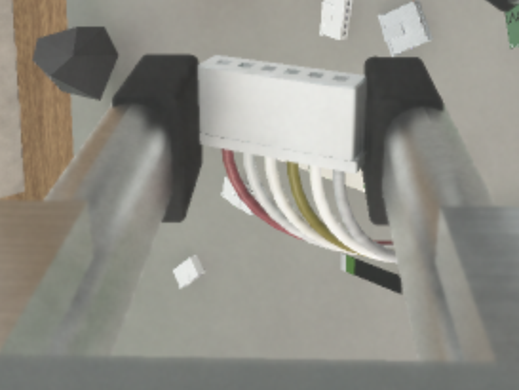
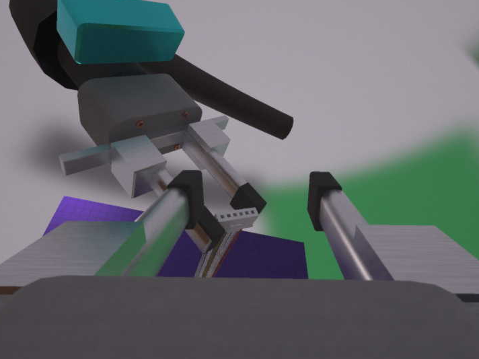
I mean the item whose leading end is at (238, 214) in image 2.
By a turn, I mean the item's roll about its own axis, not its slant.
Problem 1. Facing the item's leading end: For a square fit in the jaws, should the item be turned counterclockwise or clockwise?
counterclockwise
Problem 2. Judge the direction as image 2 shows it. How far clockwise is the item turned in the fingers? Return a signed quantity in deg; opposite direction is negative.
22.2
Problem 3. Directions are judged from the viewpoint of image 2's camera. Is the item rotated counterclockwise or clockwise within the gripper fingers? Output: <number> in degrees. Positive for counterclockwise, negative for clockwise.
-22.2
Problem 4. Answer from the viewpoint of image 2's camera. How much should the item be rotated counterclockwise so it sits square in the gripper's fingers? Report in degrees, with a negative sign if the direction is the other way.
22.2
